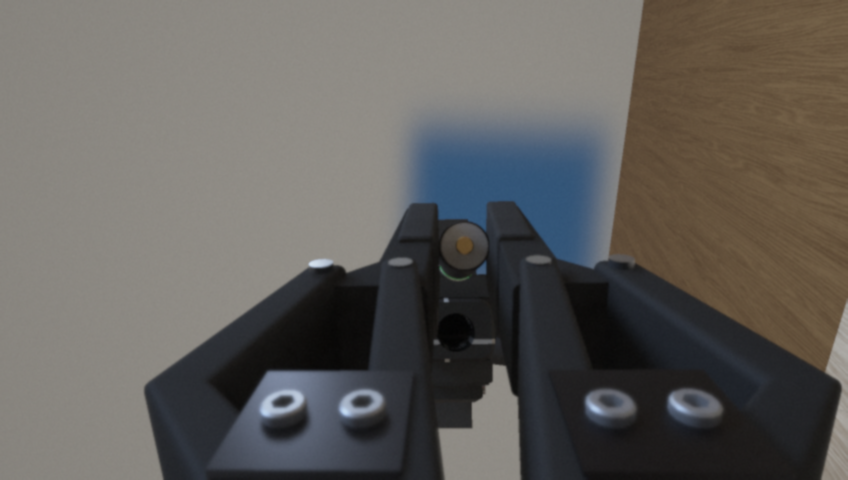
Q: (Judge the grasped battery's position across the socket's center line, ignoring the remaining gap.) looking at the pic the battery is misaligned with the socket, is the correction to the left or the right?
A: to the left

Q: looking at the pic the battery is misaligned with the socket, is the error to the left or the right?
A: to the right

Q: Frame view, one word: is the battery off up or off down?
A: up

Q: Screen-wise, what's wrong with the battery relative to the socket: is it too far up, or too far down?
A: It's too far up on the screen.

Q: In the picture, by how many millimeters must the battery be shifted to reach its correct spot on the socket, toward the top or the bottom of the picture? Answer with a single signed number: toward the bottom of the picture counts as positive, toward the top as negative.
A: +26.4 mm
